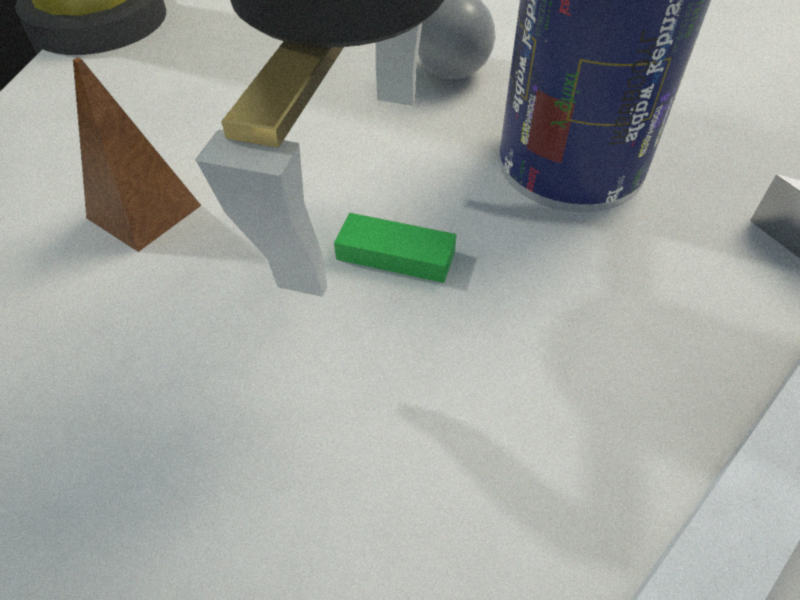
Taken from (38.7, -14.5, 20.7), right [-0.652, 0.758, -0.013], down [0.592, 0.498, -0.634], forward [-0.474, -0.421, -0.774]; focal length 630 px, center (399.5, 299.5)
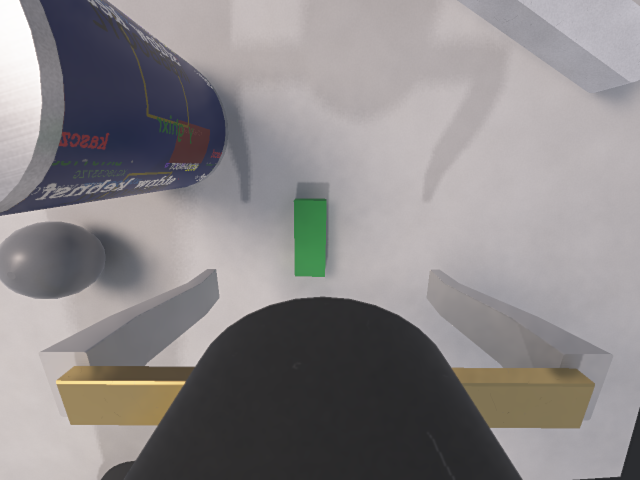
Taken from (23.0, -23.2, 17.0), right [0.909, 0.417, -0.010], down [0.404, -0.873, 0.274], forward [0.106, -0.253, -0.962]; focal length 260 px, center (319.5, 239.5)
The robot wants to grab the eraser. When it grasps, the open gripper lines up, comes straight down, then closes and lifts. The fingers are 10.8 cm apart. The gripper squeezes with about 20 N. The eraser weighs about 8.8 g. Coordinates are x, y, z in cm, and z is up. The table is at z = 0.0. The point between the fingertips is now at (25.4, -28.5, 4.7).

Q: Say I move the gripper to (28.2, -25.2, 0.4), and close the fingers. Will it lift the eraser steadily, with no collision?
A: No

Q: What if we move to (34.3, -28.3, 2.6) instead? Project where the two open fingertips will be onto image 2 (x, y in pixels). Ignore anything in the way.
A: (366, 321) and (539, 322)

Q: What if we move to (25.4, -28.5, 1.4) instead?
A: (237, 261) and (408, 261)
